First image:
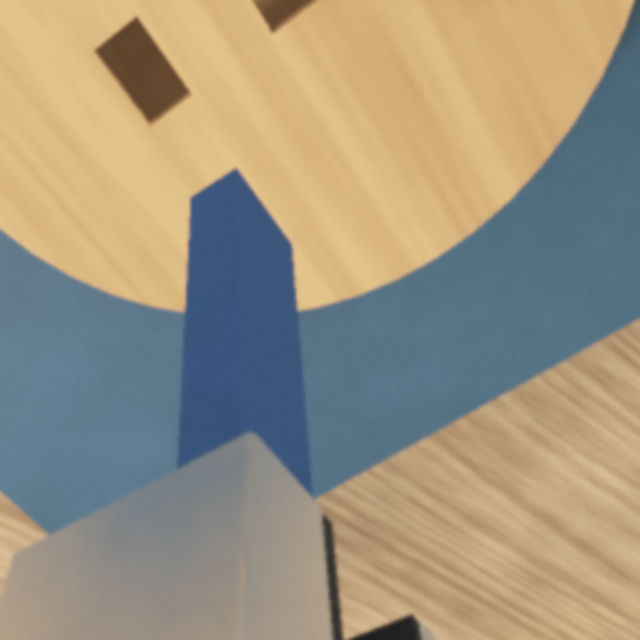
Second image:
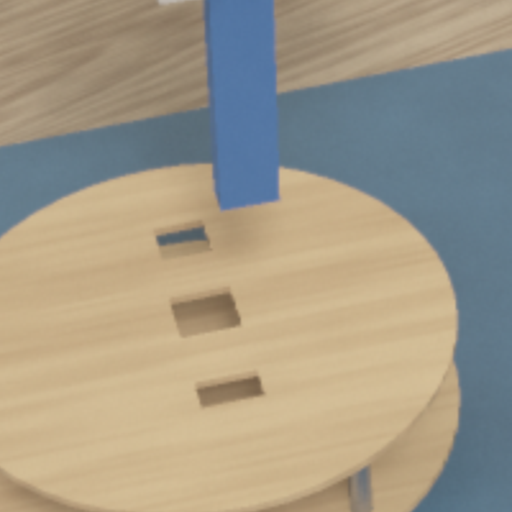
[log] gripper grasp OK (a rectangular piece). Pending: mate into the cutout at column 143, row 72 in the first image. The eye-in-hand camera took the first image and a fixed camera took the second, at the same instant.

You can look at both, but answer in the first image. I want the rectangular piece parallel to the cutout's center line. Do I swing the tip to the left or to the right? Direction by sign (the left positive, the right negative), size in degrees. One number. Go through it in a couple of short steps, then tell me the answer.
Tip at [242, 218]
30 mm back along its center line: [245, 371]
If it were straight, that would be at [266, 350]
The difference has a component of 22.3 px to the left
At about 9.95 px/mm, that's 22.3 / 9.95 = 2.2 mm
Its back end leans asin(2.2 / 30) = 4° that way, so its tip points to the right
Answer: 4

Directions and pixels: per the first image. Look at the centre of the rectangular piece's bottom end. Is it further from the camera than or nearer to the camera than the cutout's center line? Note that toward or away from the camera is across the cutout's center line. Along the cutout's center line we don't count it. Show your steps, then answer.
The first image: tip at [242, 218], cutout at [143, 72]
The second image: tip at [246, 196], cutout at [229, 388]
Let g be the gap along the axis, d the offset away from the first image's camera, and s the offset to the right in the first image
s ≈ 11.1 mm
In the first image it looks 16.1 mm out along the axis: 0.3 g + 0.95 d - 0.1 s = 16.1
In the second image it looks 38.2 mm out along the axis: 0.73 g - 0.26 d + 0.63 s = 38.2
Solving: g = 44.2 mm, d = 4.1 mm
Answer: further

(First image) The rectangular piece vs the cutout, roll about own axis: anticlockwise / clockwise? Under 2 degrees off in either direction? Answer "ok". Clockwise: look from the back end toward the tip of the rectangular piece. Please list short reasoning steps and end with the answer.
Across its tip, its midline runs from [223, 230] to [261, 206]
Matched to the cutout, that would run from [223, 230] to [261, 206]
So it's rolled about 0°
Answer: ok

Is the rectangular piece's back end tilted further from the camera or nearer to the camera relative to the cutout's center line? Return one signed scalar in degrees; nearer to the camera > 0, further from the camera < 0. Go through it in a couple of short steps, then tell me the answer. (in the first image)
If it were straight, the rectangular piece would be seen about 25° from end-on
It's seen about 30° from end-on
Its back end leans 30 - 25 = 5° further from the camera, so its tip points nearer to the camera
Answer: -5

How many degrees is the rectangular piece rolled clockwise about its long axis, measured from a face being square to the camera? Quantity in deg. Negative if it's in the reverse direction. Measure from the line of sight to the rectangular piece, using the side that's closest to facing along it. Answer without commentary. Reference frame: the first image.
-33

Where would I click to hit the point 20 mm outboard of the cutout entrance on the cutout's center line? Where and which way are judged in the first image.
[144, 121]

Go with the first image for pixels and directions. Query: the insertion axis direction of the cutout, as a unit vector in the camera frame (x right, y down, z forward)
[-0.06, -0.67, 0.74]

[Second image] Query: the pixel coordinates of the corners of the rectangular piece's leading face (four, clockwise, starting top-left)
[217, 192], [270, 183], [276, 201], [222, 210]

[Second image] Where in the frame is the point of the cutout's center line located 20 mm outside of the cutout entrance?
[221, 318]

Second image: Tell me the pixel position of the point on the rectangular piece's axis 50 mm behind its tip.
[238, 6]

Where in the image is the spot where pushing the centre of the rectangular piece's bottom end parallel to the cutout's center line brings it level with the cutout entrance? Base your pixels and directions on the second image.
[263, 356]

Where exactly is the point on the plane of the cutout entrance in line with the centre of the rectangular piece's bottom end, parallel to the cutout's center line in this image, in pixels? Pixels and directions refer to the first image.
[219, 92]

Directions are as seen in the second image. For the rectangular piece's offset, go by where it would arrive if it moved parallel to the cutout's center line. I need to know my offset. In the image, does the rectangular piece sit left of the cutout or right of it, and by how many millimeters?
Right of it, 7.9 mm

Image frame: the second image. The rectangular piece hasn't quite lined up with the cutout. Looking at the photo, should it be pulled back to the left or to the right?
It should be pulled back to the left.

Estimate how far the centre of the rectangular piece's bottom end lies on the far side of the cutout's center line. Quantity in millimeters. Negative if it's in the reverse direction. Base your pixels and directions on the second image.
8.8

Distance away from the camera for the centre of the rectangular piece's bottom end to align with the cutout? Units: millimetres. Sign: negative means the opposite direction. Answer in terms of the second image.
-8.8

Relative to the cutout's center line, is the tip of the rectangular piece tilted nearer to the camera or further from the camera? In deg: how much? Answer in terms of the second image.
further, 6 degrees

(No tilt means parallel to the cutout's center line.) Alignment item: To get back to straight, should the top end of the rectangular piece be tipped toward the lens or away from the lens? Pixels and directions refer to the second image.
The top end should be tipped 6° away from the lens.
